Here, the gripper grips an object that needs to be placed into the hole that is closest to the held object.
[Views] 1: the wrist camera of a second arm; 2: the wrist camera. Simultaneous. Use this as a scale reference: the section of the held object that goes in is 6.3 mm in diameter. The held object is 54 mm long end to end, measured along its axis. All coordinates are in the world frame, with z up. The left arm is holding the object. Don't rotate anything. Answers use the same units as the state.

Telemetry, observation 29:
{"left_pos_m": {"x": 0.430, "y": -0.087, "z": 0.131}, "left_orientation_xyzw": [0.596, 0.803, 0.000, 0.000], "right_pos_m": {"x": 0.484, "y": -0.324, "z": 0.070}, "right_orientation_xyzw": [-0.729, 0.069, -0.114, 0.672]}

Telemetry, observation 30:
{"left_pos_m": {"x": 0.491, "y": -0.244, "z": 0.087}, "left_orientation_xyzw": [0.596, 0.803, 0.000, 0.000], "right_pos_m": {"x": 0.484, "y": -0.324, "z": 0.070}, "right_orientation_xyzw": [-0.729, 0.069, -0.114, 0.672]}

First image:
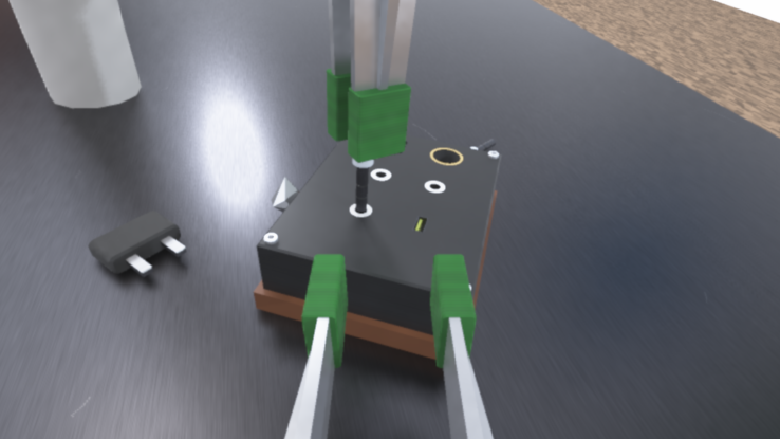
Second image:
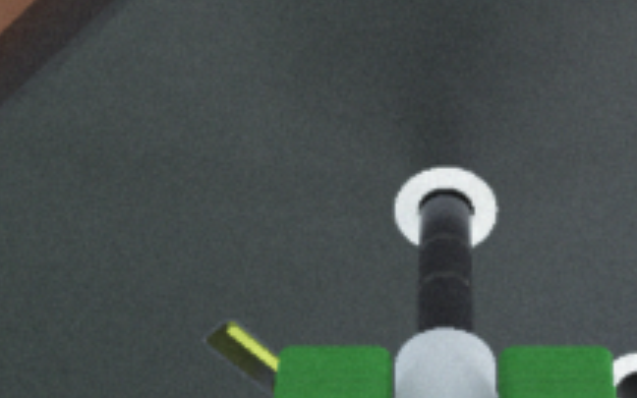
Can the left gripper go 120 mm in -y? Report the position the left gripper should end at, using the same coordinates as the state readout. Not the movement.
{"x": 0.491, "y": -0.364, "z": 0.087}
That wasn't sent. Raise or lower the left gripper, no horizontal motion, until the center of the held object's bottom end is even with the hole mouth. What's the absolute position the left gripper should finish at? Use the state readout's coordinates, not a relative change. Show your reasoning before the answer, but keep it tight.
Now at {"x": 0.491, "y": -0.244, "z": 0.087}
Move by {"x": 0.000, "y": 0.000, "z": -0.001}
x: 0.491 + 0.000 = 0.491
y: -0.244 + 0.000 = -0.244
z: 0.087 - 0.001 = 0.086
Answer: {"x": 0.491, "y": -0.244, "z": 0.086}
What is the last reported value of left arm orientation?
[0.596, 0.803, 0.000, 0.000]
